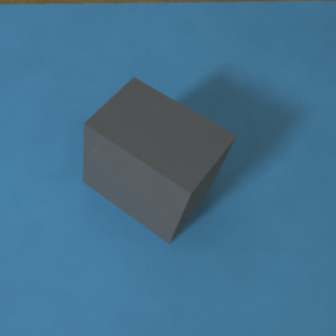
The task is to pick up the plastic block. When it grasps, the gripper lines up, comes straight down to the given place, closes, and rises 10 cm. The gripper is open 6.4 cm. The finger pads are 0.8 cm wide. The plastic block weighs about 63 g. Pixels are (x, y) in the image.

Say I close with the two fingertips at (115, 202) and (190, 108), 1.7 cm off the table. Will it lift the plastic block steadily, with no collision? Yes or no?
Yes
